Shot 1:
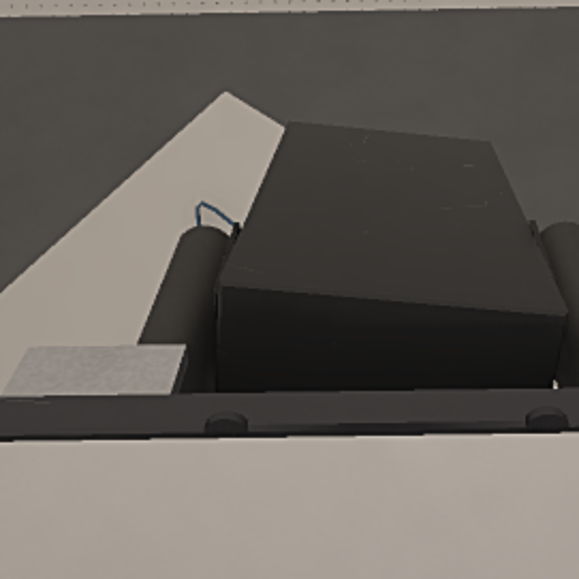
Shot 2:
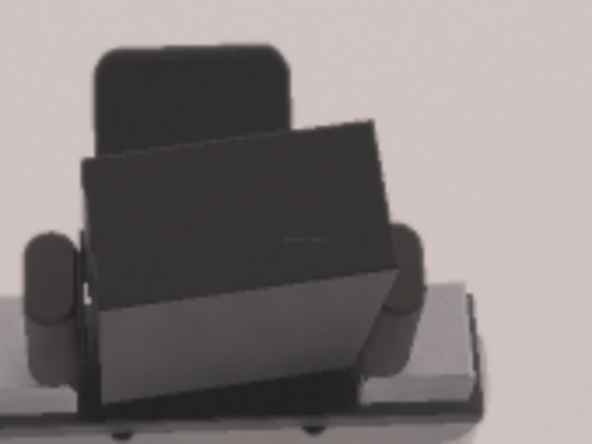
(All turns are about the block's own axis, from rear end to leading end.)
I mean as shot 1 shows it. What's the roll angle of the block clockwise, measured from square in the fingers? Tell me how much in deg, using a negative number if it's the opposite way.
6
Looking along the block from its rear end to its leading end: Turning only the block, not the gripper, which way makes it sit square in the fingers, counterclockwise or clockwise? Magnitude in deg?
Counterclockwise, 6°
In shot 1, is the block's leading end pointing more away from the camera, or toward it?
Away
